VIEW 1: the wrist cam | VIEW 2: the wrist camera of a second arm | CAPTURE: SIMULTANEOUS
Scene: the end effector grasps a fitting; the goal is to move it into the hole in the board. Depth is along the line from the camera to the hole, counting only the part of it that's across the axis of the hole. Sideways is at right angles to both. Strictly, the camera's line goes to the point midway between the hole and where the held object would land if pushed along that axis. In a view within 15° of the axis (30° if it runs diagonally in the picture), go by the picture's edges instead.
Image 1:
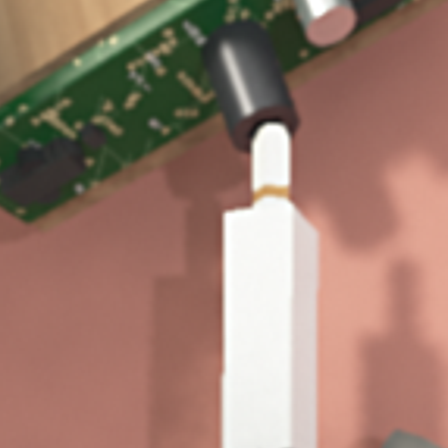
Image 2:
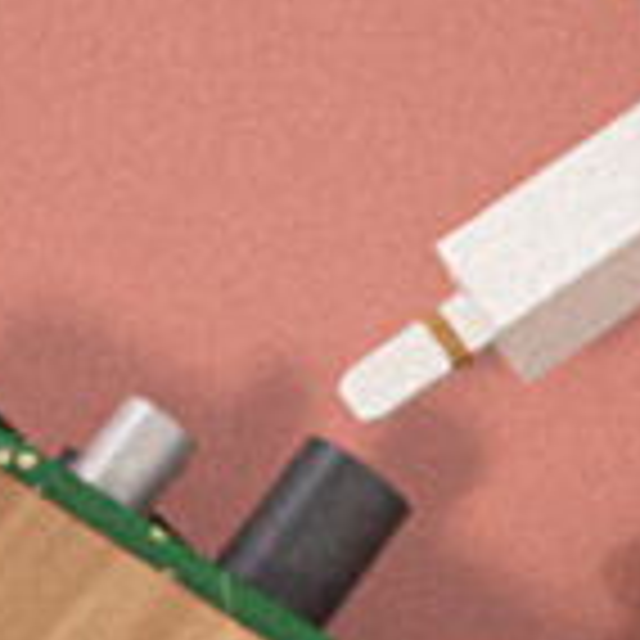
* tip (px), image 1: x=273, y=130
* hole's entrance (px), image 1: x=265, y=130
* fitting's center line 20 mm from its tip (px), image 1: x=272, y=288
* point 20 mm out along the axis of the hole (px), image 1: x=315, y=266
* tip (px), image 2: x=352, y=408
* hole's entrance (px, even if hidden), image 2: x=360, y=474
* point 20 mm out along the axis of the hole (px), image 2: x=513, y=269
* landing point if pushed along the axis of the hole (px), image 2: x=327, y=441
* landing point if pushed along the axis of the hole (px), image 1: x=265, y=109
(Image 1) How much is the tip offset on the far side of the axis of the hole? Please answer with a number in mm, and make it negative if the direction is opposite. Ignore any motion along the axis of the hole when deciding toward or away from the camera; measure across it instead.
-4.1
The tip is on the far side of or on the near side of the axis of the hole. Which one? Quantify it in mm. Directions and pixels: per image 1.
4.1 mm to the near side
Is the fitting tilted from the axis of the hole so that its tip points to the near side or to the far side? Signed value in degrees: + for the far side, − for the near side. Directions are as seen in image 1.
-4.1
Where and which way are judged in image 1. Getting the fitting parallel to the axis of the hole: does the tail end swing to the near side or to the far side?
near side
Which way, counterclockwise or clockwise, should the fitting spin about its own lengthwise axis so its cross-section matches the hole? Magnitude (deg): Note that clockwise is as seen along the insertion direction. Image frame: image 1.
0.7° counterclockwise
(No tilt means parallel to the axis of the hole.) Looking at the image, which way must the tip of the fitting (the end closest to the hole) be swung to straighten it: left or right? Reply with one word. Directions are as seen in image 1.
left
